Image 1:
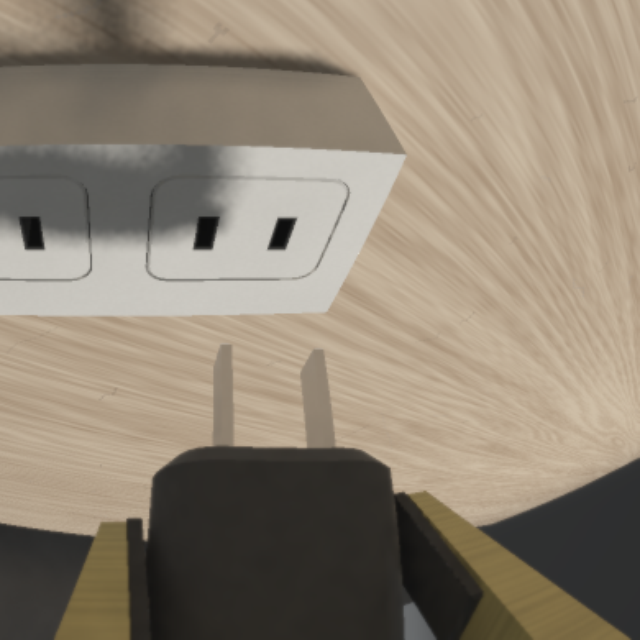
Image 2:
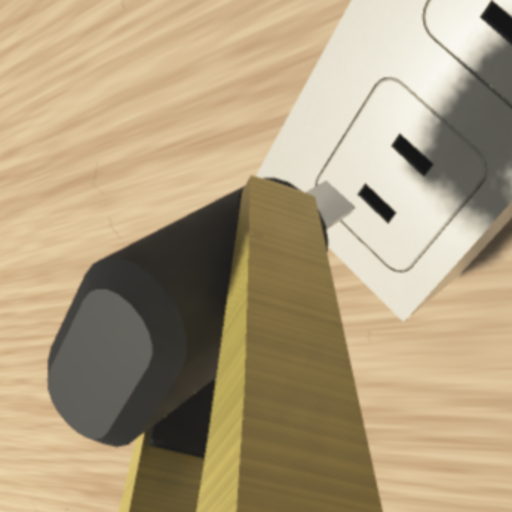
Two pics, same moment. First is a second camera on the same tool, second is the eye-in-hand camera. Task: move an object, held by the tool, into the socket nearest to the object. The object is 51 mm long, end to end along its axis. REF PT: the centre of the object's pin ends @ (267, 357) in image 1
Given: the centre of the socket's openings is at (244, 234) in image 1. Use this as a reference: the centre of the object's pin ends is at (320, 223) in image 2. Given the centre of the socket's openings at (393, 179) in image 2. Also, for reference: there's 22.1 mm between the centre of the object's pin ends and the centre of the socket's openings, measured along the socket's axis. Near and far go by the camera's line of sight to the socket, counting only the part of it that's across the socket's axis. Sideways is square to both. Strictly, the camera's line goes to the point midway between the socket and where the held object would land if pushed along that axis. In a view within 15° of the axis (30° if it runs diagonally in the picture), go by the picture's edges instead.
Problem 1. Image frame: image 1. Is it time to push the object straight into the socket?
No. Tilt the object's tail end 5° right and 5° to the far side, pivoting on its tip. Then push it straight in.
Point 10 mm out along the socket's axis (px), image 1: (254, 284)
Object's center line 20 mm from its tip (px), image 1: (274, 499)
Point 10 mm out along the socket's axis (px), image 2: (362, 199)
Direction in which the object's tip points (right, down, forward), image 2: [0.56, -0.38, 0.73]
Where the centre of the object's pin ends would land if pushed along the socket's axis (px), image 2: (392, 179)
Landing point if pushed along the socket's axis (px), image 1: (244, 235)
